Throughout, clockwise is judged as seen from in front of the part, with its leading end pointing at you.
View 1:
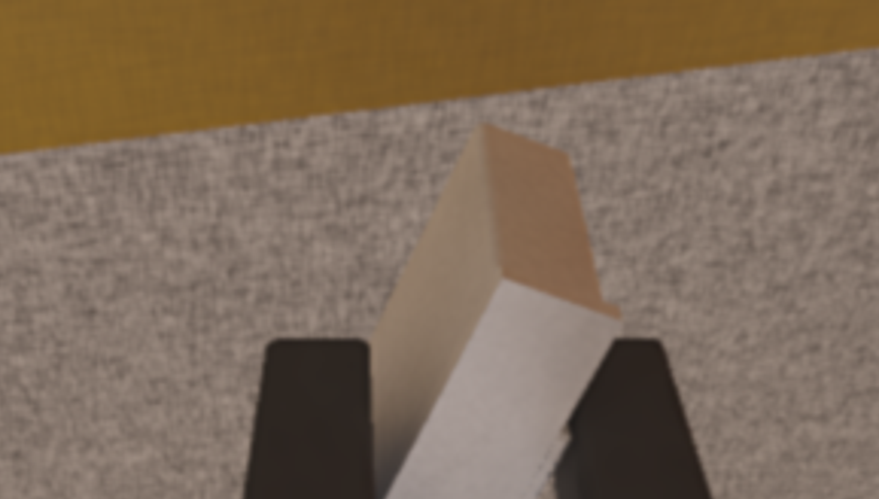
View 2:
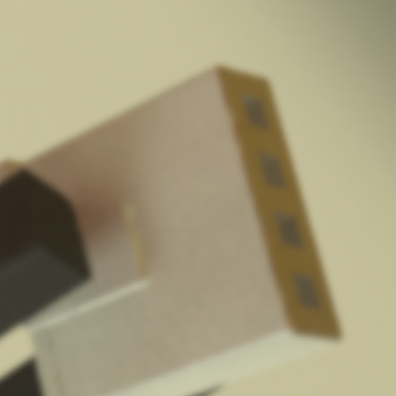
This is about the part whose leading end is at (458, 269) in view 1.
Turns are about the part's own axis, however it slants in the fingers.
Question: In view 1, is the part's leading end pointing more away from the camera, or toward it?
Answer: away

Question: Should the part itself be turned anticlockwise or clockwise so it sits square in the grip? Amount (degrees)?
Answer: clockwise, 21.6°
